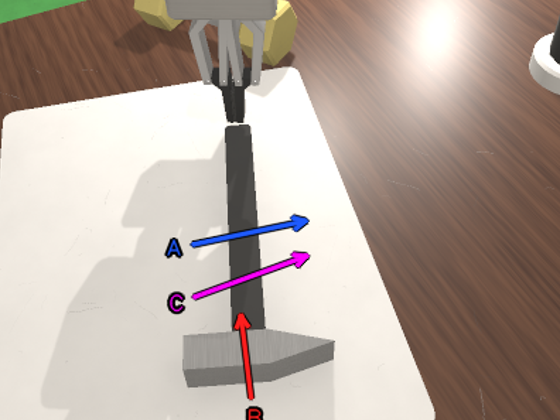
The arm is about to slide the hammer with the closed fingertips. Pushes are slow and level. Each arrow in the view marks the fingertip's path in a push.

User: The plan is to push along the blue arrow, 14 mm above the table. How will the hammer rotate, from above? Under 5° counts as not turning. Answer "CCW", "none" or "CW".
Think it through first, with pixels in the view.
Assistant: The push goes from (193, 244) to (305, 221).
In the view, it goes mostly right.
The center of mass is at (244, 338).
The push's line passes above the center of mass.
Pushing right, above the center of mass, turns it clockwise.
Answer: CW
